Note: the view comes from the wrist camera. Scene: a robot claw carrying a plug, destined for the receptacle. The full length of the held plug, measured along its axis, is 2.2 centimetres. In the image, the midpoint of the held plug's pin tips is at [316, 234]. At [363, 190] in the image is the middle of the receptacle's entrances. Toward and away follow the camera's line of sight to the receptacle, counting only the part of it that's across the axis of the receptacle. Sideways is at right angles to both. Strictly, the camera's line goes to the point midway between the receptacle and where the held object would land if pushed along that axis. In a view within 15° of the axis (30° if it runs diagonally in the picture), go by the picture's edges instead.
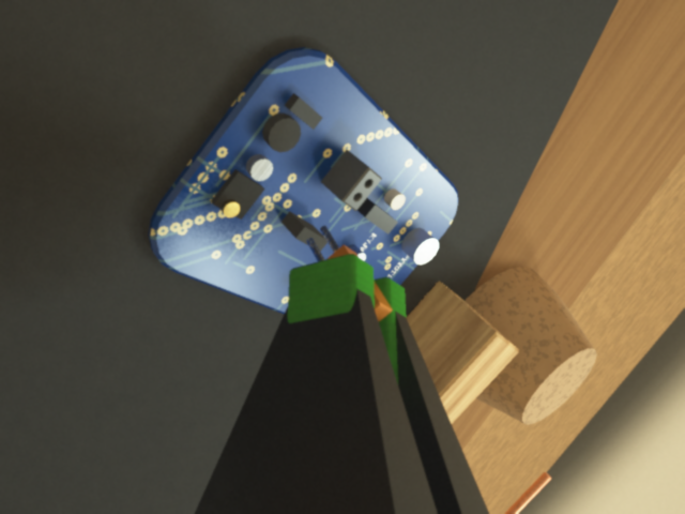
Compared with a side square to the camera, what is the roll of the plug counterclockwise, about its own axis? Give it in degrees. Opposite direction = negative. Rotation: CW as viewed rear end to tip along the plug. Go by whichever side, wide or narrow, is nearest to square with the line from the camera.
17

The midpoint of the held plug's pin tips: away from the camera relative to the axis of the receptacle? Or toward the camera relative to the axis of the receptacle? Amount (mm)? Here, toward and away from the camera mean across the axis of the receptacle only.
Toward, 7 mm

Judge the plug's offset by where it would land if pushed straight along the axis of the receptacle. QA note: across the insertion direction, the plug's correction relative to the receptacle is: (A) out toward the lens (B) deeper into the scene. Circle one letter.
B

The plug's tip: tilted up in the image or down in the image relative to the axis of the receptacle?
Up

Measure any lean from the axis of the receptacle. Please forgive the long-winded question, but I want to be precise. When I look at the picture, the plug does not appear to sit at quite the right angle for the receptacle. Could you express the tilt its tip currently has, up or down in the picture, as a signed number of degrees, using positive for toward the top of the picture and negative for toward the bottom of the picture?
+10°
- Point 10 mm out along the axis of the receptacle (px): [392, 215]
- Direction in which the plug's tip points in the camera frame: [-0.42, -0.69, 0.59]
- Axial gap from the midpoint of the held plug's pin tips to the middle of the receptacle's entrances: 5 mm
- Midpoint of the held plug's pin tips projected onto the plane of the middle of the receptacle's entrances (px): [303, 220]
